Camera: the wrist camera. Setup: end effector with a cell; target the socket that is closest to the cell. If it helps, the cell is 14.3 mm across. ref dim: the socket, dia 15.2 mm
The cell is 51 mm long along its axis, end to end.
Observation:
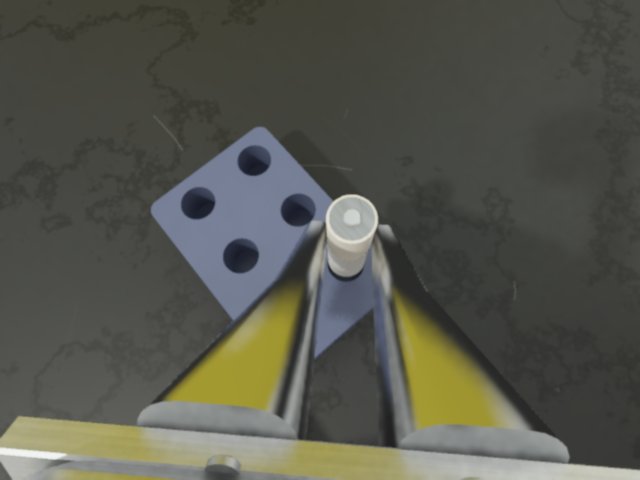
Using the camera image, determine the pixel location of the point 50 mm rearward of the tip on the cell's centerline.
[352, 218]

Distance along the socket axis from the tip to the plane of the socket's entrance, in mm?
Unclear when looking along the axis: roughly 0 to 18 mm. A look from the side would help.

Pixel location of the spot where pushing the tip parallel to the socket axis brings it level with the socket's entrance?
[345, 262]

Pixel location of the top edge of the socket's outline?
[345, 245]

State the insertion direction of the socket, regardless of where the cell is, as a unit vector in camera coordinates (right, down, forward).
[0.03, 0.27, 0.96]

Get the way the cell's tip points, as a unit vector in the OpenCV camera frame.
[0.03, 0.27, 0.96]

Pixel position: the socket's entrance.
[345, 263]

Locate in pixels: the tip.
[346, 259]

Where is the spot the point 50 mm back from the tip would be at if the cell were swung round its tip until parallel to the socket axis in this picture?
[352, 217]

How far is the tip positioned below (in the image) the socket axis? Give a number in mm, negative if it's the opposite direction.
-0.3

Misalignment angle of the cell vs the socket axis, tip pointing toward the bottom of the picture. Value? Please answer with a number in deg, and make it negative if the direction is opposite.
0
